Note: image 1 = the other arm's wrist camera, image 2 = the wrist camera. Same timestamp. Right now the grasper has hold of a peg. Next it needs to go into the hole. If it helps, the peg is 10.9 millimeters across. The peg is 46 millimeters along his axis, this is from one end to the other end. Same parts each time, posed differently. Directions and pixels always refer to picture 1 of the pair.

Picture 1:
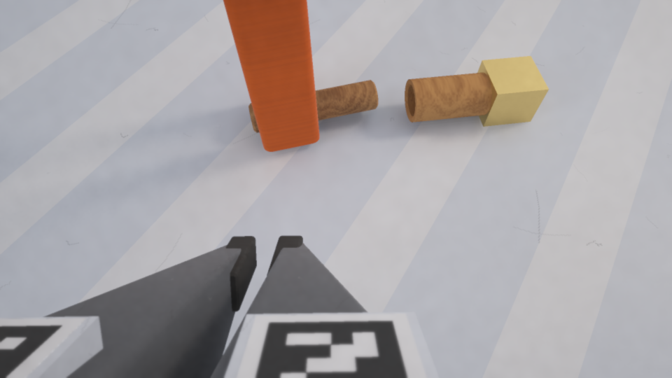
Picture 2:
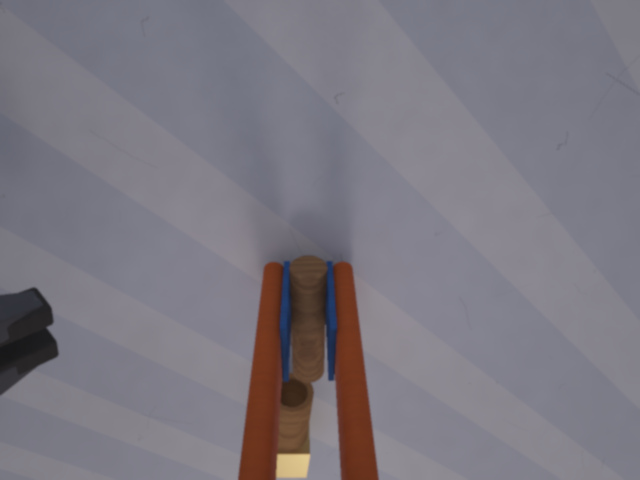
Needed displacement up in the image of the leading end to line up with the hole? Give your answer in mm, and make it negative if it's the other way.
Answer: -3.7
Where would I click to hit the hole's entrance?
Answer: (410, 100)
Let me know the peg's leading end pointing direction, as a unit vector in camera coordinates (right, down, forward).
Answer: [0.97, -0.21, 0.09]
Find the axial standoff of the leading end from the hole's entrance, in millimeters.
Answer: 12.4

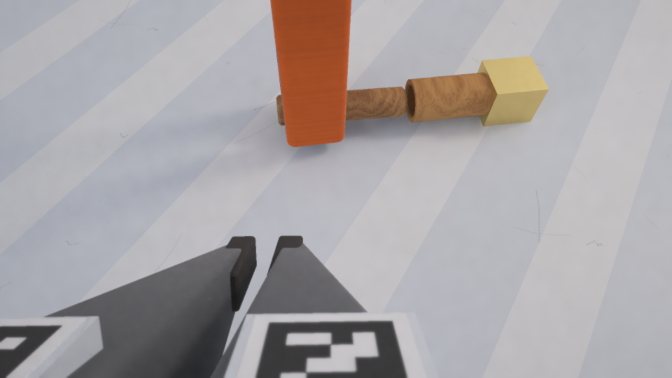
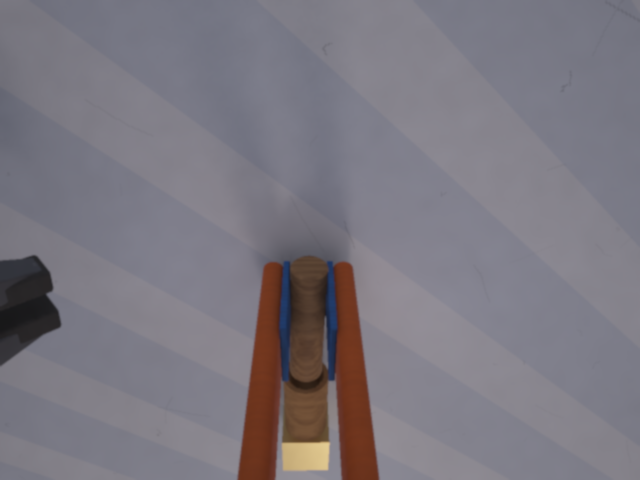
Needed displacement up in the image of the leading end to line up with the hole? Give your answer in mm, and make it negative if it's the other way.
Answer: -0.1
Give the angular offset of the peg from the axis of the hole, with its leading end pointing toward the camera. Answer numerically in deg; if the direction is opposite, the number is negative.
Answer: 0
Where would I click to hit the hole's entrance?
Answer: (410, 100)
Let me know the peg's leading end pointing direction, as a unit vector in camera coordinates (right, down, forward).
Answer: [0.99, -0.09, 0.10]
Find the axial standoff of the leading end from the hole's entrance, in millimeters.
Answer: 2.5

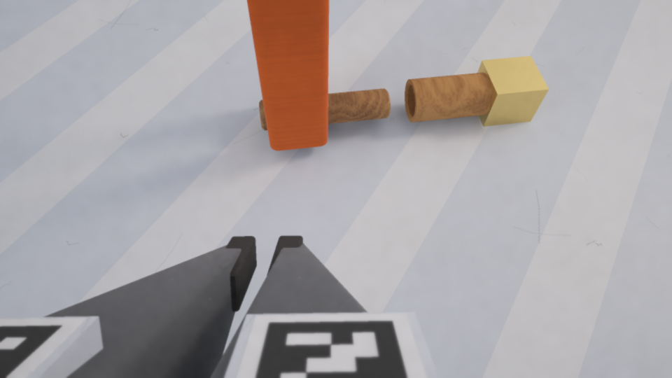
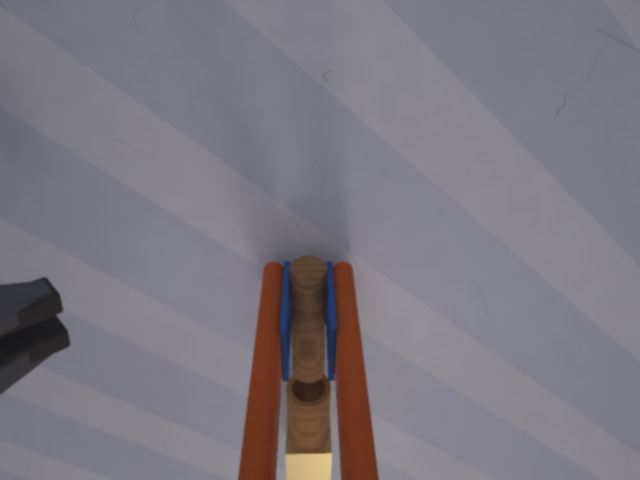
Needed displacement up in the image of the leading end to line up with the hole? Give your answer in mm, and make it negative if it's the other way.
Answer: 0.0
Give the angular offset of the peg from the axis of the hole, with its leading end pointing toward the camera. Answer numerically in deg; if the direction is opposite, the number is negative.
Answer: 0
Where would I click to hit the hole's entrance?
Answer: (410, 100)
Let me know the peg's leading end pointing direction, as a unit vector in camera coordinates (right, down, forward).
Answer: [0.99, -0.11, 0.10]
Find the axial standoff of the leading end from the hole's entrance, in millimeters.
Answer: 8.6
